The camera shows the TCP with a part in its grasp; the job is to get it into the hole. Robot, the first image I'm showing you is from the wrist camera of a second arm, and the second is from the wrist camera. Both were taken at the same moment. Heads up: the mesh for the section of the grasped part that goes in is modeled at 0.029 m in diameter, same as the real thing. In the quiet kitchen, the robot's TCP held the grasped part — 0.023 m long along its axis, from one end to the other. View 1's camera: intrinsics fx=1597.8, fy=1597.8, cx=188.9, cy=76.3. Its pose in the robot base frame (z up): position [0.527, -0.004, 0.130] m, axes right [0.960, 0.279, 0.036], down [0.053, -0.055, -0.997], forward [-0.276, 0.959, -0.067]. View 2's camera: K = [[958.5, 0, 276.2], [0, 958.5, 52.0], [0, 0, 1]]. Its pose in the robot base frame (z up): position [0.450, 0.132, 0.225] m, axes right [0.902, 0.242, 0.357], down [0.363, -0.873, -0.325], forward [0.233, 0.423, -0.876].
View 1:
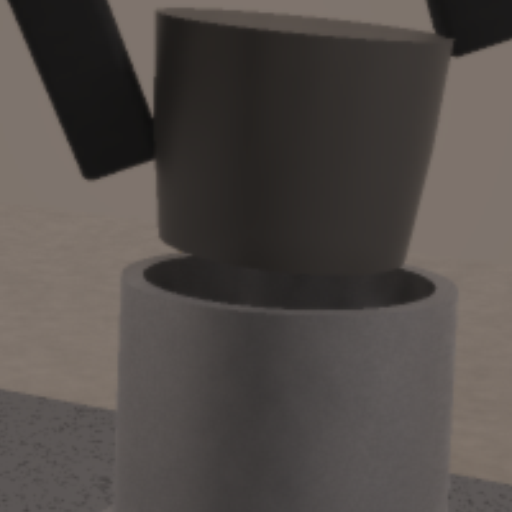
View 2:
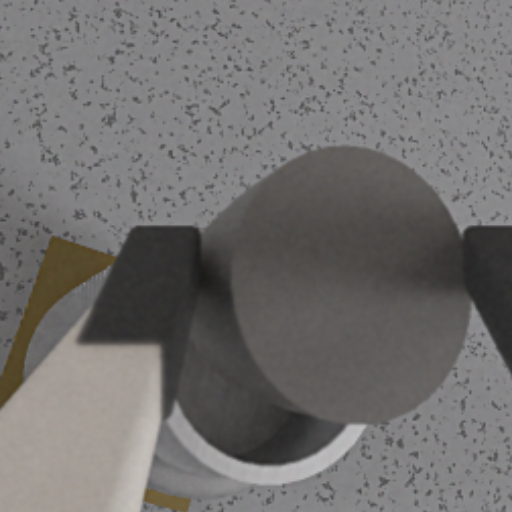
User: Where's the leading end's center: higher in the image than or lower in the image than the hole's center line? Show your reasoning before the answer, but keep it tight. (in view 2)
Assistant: Leading end at (273, 294), hole at (272, 347)
Gap along the axis ≈ 2.2 mm
Pushed straight in, it lands at (268, 295)
Its miss has a component of 51.0 px up in the image
Scale that way ≈ 7.68 px/mm
Offset = 51.0 / 7.68 = 6.6 mm
=> Higher
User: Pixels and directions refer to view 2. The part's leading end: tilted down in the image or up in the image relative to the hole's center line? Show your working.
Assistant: Leading end at (273, 294)
20 mm back along its center line: (344, 281)
If it were straight, that would be at (335, 275)
The difference has a component of 7.5 px down in the image
At about 8.88 px/mm, that's 7.5 / 8.88 = 0.8 mm
Its tail end leans asin(0.8 / 20) = 2° that way, so its leading end points up in the image
=> Up
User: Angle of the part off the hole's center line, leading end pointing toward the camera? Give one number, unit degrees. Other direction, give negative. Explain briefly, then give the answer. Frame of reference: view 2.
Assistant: If it were straight, the part would be seen about 22° from end-on
It's seen about 24° from end-on
Its tail end leans 24 - 22 = 2° away from the camera, so its leading end points toward the camera
=> 2
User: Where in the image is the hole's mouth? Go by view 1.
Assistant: (288, 278)
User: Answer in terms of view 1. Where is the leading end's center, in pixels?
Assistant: (281, 245)
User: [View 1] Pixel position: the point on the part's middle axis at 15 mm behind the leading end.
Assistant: (295, 103)
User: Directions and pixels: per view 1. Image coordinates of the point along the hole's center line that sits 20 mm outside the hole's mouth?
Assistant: (296, 80)
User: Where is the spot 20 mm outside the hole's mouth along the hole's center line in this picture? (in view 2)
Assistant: (333, 337)
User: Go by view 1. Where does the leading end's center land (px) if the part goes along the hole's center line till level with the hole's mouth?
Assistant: (280, 266)
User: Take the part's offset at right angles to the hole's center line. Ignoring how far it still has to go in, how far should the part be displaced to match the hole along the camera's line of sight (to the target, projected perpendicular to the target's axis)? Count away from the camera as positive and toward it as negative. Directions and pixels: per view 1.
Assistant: -6.7 mm
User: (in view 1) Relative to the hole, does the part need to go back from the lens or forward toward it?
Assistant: Forward toward the lens, 6.7 mm.
